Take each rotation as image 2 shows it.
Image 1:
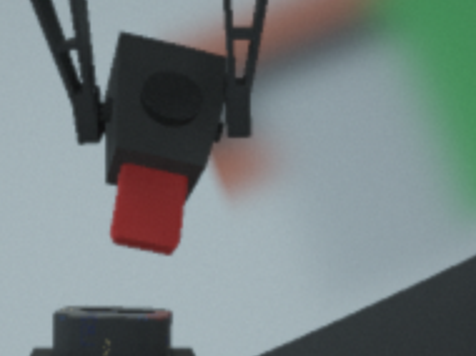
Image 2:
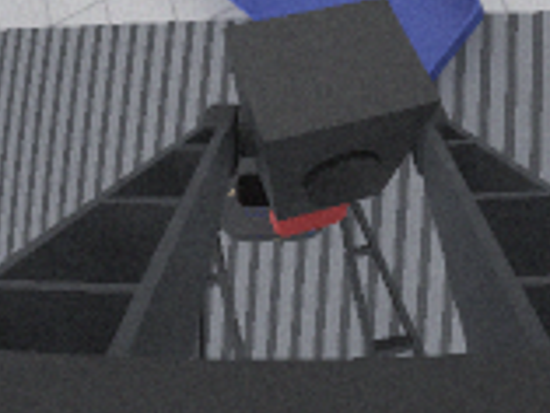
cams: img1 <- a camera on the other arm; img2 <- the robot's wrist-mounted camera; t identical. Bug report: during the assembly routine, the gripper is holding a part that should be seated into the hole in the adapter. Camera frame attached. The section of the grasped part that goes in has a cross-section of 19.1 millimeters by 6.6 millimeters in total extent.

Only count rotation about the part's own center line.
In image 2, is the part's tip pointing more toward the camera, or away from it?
Away

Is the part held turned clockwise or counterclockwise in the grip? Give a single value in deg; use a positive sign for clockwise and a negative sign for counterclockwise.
-19
